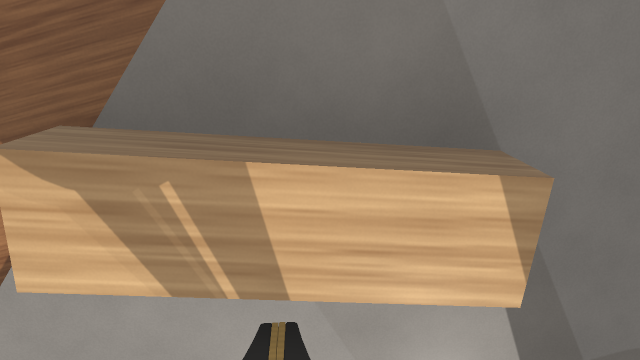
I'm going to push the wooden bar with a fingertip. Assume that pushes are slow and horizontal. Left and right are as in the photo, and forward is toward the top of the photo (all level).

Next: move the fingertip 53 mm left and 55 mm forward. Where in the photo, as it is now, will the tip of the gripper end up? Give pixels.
(103, 186)

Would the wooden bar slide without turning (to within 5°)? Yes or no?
No
